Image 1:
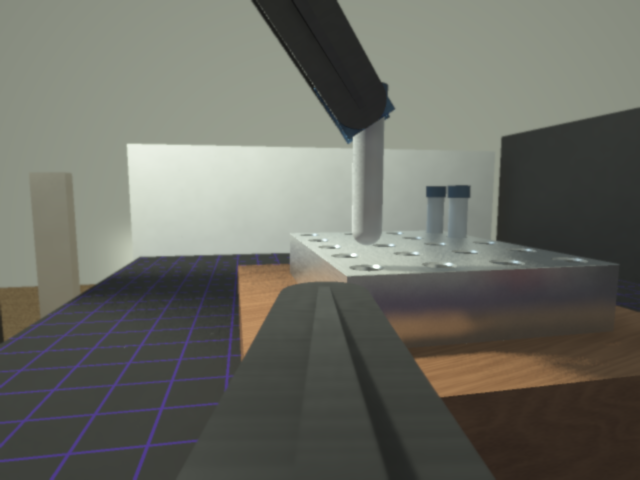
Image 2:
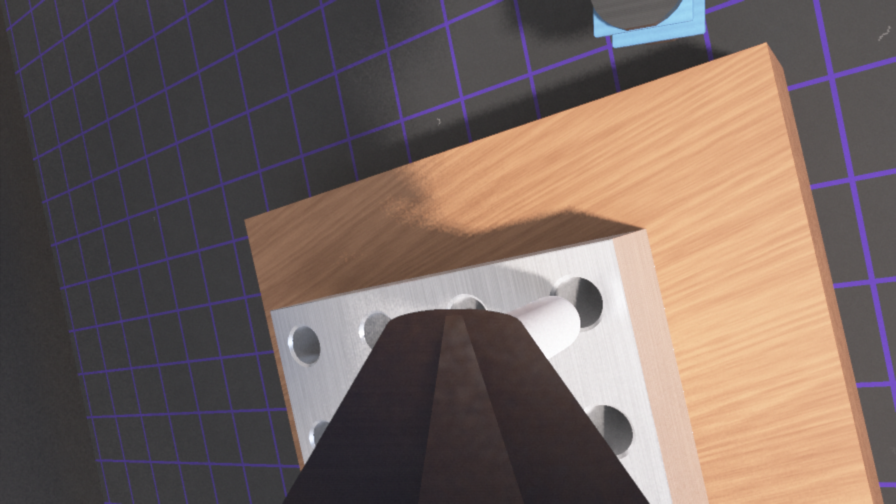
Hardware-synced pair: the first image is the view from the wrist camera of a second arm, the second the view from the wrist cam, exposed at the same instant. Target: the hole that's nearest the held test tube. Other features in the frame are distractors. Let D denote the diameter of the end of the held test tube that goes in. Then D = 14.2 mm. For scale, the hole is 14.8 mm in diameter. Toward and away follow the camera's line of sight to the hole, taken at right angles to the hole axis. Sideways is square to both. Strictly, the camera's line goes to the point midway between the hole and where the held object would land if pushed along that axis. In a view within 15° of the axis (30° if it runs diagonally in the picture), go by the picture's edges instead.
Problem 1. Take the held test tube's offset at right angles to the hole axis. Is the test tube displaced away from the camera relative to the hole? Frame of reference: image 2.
Yes

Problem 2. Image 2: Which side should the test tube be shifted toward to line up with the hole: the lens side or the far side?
the lens side

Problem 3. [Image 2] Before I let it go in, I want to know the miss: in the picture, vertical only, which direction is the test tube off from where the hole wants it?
Down
